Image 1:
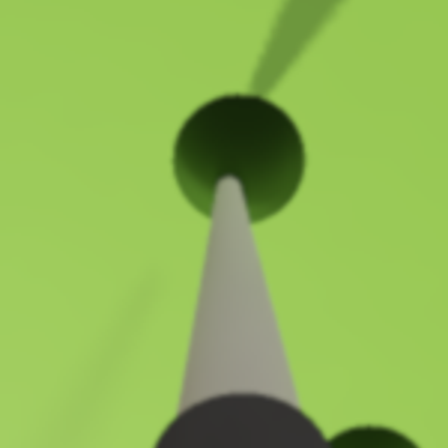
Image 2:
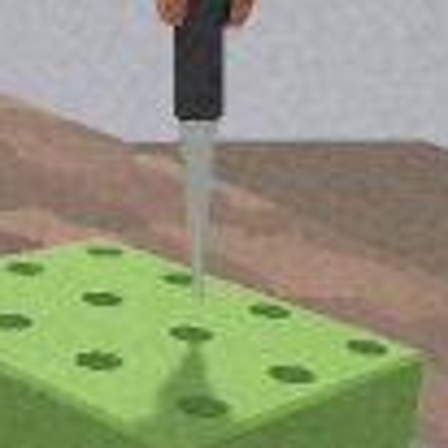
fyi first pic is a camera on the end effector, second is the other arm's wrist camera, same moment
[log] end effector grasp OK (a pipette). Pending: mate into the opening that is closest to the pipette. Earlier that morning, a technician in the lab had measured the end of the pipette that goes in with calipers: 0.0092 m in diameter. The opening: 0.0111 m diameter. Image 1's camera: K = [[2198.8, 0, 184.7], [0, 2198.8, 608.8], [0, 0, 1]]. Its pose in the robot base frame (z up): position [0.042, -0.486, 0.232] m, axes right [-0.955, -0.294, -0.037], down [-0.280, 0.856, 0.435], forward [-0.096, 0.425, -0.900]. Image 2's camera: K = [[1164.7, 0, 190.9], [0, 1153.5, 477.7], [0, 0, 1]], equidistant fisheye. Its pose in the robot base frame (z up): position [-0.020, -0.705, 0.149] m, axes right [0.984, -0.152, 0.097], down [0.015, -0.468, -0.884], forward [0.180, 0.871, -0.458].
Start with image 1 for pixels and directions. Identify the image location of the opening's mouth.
[239, 160]
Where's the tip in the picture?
[228, 188]
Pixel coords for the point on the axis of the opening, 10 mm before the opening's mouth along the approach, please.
[237, 192]
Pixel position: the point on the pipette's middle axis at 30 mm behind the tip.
[236, 363]
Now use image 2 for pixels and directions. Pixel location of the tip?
[197, 299]
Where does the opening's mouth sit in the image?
[191, 333]
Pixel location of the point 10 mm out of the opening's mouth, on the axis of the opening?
[195, 295]
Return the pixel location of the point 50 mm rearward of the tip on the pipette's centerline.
[198, 94]
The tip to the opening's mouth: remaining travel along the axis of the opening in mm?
9.0 mm
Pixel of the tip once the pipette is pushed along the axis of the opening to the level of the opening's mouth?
[193, 333]
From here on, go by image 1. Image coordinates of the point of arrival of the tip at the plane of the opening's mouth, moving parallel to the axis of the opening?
[230, 160]
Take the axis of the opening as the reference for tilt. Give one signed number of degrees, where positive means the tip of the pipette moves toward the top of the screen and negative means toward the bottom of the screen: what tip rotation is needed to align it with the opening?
-8
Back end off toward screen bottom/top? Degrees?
Toward screen bottom, 8°
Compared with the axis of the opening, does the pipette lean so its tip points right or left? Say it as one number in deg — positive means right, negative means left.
-2
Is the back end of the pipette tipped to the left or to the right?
right
